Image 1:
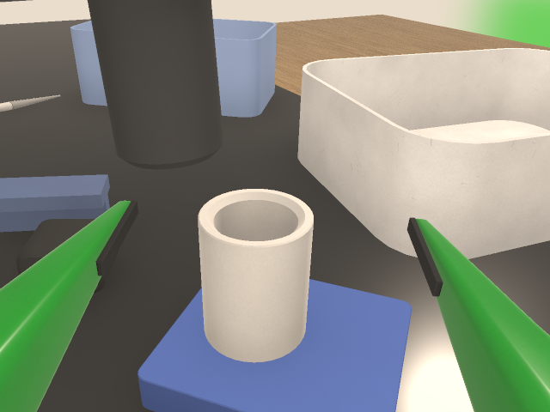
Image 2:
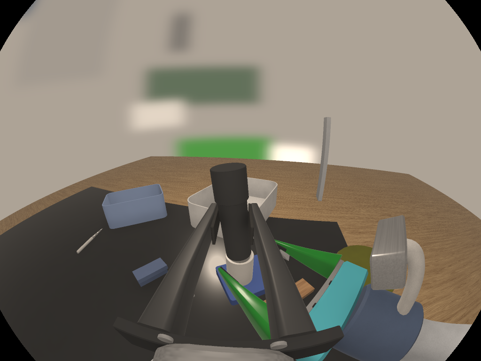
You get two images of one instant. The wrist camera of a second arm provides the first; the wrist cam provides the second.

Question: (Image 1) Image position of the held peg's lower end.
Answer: [172, 153]
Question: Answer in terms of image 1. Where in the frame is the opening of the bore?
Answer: [256, 214]
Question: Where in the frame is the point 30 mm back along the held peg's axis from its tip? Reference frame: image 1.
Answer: [154, 22]
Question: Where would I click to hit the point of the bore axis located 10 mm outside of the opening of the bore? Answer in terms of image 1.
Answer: [256, 185]
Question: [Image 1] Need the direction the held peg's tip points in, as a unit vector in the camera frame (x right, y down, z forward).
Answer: [0.04, 0.90, 0.43]
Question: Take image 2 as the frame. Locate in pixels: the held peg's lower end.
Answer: [238, 253]
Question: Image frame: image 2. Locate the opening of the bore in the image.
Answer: [239, 254]
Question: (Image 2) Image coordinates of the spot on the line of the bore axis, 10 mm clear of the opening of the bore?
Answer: [239, 248]
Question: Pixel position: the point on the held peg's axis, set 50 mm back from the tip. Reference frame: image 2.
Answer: [233, 212]
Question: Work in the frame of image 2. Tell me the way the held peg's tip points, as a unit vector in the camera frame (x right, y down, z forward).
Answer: [0.09, 0.94, 0.32]
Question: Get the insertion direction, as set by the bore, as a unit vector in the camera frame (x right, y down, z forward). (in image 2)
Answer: [0.00, 0.95, 0.32]
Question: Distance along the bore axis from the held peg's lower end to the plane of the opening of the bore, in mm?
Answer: 29 mm
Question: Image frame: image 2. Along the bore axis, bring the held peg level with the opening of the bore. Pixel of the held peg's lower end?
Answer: [239, 271]
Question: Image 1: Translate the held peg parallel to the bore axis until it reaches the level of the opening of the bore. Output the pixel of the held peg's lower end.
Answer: [179, 250]
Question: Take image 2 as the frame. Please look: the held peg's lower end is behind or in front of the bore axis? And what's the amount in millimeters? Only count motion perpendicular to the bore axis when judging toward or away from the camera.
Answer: In front, 29 mm
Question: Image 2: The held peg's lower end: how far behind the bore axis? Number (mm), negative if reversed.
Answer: -29
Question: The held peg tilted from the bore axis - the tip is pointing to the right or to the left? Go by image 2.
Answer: Right
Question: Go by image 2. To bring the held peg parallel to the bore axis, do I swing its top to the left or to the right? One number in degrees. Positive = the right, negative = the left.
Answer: +5
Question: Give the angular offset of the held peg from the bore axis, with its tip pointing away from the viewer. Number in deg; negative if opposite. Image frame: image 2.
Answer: 0
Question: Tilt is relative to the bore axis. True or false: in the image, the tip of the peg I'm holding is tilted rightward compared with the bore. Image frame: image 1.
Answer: True
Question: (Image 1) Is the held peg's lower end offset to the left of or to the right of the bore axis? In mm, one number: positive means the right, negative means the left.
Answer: -22
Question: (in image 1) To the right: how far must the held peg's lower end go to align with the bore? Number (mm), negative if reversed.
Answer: +22
